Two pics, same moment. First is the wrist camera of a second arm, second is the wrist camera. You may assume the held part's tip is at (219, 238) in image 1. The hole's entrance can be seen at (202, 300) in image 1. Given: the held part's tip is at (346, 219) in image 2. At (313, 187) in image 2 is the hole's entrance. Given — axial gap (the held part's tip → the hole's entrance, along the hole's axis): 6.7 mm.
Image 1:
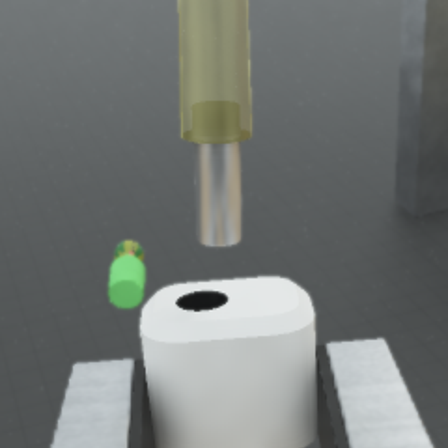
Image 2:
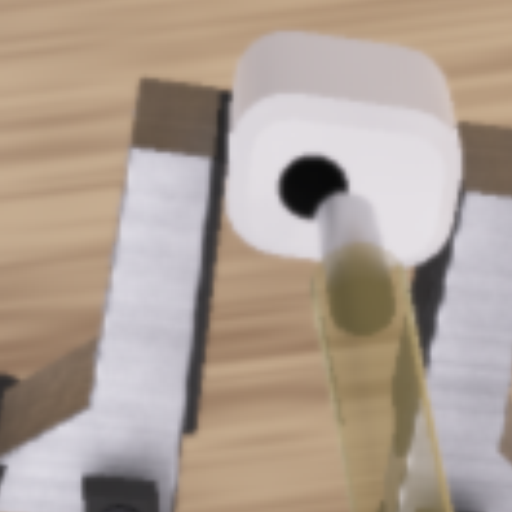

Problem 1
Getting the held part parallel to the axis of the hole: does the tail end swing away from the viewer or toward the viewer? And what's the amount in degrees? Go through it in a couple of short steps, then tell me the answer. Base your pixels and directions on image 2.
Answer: If it were straight, the held part would be seen about 25° from end-on
It's seen about 26° from end-on
Its tail end leans 26 - 25 = 1° away from the viewer, so its tip points toward the viewer
Answer: toward, 1 degree

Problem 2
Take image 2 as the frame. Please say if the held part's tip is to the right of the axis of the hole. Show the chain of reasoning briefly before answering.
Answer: Tip at (346, 219), hole at (313, 187)
Gap along the axis ≈ 6.7 mm
Pushed straight in, it lands at (343, 184)
Its miss has a component of 30.5 px to the right
Scale that way ≈ 12.37 px/mm
Offset = 30.5 / 12.37 = 2.5 mm
Answer: yes
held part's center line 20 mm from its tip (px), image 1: (214, 44)
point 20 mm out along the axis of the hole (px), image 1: (185, 116)
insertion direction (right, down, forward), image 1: [0.06, 0.90, 0.43]
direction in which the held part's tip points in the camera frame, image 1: [0.00, 0.90, 0.44]
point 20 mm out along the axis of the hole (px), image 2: (318, 302)
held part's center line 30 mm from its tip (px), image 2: (384, 424)
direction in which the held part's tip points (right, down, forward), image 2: [-0.15, -0.58, 0.80]
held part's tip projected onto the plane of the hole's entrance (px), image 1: (223, 296)
